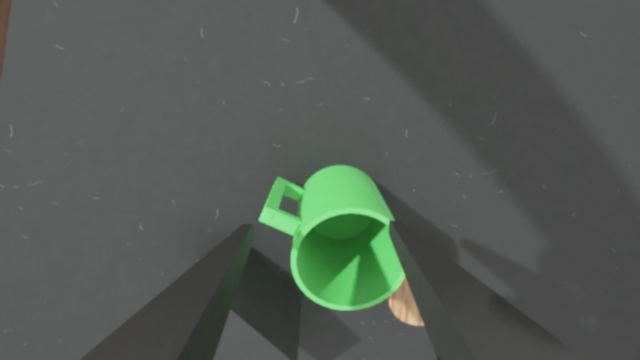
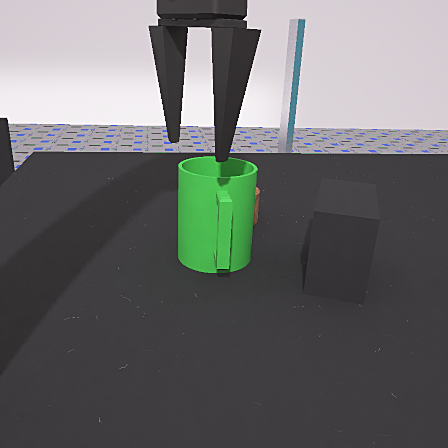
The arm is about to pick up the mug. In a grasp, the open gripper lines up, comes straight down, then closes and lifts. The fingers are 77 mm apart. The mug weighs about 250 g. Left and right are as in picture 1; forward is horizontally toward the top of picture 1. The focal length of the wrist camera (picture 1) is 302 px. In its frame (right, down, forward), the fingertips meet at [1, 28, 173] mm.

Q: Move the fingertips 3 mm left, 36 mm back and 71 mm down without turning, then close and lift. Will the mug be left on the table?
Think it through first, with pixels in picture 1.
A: Open fingertips: [269, 228] and [362, 226]
Their height above the table: 56 mm
Way in: clear.
The fingers overlap it by 47 mm from their tips.
Width at the pads: 5 mm
Once gripped, the pads press on it head-on.
Weight: about 250 g
Center of mass: [336, 221], 33 mm horizontally from the middle of where it's gripped
The pads can hold that.
Answer: No
